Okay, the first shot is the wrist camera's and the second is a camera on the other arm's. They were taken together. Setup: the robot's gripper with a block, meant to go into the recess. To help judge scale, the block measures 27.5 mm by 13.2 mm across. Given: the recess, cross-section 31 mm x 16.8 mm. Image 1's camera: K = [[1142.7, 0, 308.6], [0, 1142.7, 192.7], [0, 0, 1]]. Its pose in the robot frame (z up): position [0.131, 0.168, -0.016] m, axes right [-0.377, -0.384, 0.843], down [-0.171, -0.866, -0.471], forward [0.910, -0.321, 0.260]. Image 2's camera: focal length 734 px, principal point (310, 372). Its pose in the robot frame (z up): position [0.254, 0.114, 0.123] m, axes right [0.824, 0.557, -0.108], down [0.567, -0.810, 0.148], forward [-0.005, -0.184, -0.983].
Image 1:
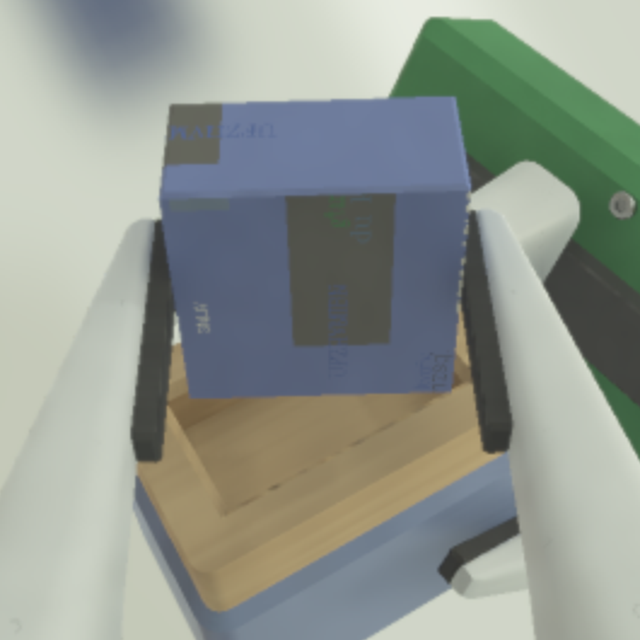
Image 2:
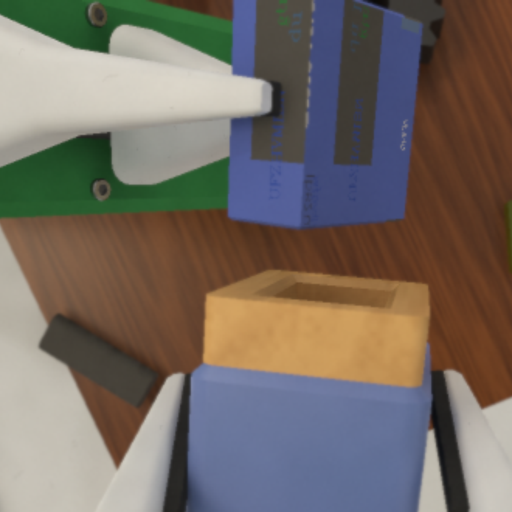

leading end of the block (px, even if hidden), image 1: (319, 348)
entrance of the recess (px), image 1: (313, 386)
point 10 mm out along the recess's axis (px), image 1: (305, 333)
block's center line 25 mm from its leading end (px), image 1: (314, 180)
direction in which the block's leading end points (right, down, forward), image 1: [0.02, 0.73, 0.68]
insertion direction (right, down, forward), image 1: [0.09, 0.70, 0.70]
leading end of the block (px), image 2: (321, 220)
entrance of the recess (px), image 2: (334, 288)
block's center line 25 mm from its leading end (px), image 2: (332, 43)
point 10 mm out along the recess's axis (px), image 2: (339, 223)
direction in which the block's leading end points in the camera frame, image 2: [-0.06, 0.95, 0.30]
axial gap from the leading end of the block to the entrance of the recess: 10 mm
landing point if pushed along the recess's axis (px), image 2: (315, 287)
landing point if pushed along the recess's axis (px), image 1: (326, 402)
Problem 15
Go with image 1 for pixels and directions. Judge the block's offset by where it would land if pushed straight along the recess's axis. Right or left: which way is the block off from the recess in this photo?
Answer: It's off to the right.
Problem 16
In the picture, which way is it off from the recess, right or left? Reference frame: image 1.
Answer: right
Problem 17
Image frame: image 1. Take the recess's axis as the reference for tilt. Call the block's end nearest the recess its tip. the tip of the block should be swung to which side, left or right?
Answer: right
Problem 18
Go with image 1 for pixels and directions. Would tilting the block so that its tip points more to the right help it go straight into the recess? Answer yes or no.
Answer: yes
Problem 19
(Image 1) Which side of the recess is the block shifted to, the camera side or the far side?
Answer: The camera side, 3 mm.
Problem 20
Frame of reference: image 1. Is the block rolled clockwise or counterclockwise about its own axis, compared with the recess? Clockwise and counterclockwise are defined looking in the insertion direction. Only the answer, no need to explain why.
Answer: clockwise
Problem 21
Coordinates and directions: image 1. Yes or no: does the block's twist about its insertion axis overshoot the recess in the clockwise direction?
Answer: Yes
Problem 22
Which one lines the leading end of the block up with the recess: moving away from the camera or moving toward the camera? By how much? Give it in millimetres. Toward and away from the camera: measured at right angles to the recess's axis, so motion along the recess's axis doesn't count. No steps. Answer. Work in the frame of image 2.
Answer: 0 mm
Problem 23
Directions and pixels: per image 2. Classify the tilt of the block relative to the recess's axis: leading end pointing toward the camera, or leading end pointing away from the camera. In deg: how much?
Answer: away, 4°
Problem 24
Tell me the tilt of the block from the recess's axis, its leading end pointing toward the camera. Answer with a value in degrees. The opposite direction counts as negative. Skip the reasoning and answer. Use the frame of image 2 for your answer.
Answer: -4
